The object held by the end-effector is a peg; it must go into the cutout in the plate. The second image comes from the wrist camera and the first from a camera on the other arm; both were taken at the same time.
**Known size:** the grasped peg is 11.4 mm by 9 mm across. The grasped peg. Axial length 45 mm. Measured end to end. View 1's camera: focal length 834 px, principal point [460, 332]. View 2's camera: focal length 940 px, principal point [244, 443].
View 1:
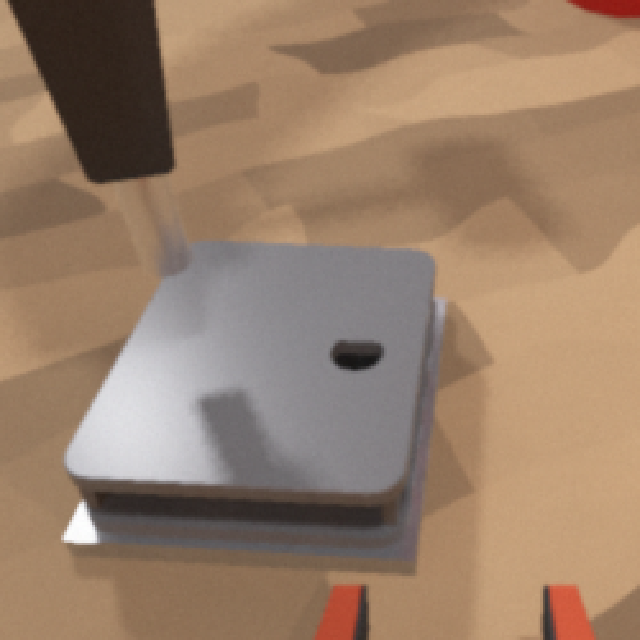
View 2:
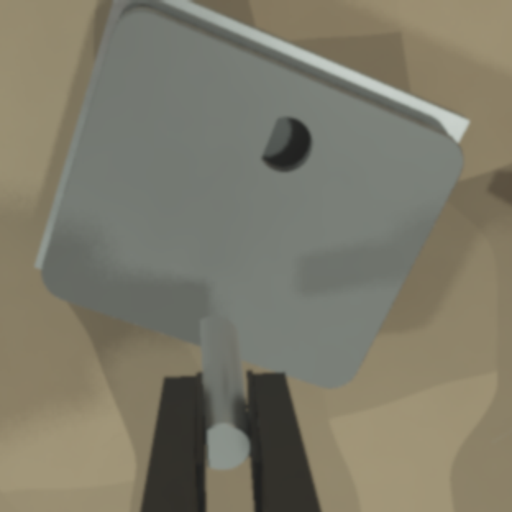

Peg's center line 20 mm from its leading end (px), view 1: [143, 188]
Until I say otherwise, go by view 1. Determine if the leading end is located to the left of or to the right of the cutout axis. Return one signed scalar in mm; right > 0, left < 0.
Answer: -39
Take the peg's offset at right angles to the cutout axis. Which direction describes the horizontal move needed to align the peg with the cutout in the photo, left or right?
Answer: Right
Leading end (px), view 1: [168, 262]
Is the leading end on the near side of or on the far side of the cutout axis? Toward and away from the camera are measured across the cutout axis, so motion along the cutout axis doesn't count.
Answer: Far side
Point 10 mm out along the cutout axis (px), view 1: [354, 320]
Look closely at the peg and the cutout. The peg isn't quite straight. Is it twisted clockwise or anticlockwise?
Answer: anticlockwise
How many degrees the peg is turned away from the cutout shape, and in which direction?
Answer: 23° counterclockwise
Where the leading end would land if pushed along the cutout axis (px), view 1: [188, 338]
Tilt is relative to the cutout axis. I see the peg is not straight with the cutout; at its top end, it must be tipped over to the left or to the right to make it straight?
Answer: It must be tipped to the right.
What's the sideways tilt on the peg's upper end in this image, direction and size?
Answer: Left, 3°
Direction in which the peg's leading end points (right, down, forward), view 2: [-0.06, -0.58, 0.81]
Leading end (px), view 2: [214, 336]
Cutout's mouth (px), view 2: [285, 144]
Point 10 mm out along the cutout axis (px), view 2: [288, 157]
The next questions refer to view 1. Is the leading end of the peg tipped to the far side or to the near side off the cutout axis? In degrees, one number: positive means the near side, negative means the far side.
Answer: -2
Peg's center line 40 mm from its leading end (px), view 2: [221, 433]
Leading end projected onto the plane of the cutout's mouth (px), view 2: [213, 296]
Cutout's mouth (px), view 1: [357, 352]
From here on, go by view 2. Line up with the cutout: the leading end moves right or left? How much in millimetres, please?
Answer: Right, 22 mm
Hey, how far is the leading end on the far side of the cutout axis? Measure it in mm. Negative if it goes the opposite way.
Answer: +36
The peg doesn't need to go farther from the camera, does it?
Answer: No, it doesn't.
